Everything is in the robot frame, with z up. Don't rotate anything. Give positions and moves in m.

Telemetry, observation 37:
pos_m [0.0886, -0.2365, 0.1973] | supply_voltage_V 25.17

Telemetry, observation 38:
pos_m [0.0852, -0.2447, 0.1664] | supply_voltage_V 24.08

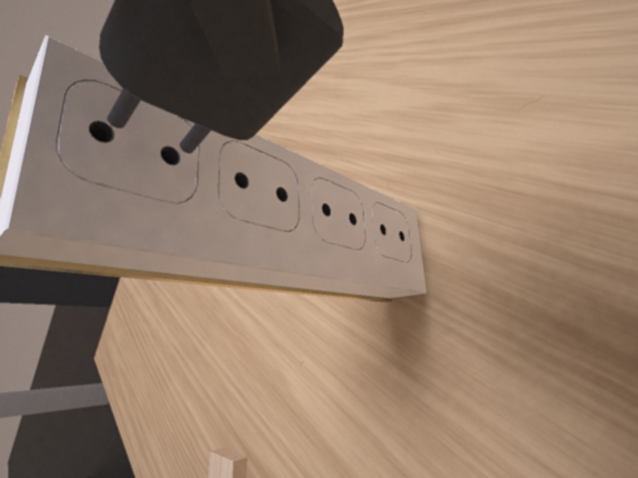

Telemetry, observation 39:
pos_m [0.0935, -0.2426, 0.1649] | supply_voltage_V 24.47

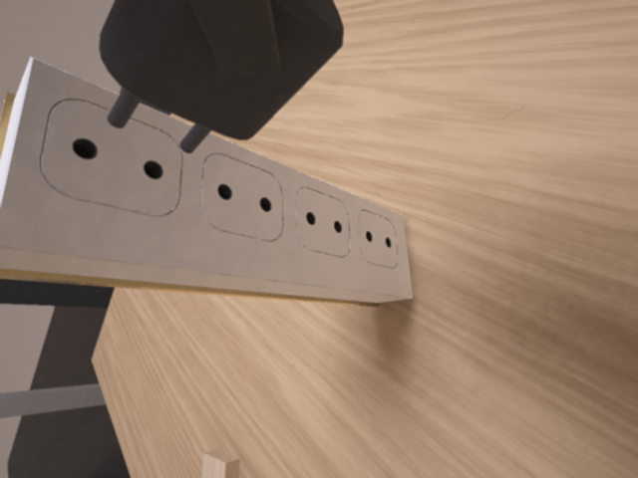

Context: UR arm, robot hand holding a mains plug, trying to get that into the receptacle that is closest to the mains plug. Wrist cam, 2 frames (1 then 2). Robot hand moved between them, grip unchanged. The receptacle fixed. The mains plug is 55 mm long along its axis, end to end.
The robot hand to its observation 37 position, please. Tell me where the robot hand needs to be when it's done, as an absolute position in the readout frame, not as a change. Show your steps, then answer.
Now at [0.0935, -0.2426, 0.1649]
Move by [-0.0049, 0.0061, 0.0324]
x: 0.0935 - 0.0049 = 0.0886
y: -0.2426 + 0.0061 = -0.2365
z: 0.1649 + 0.0324 = 0.1973
Answer: [0.0886, -0.2365, 0.1973]
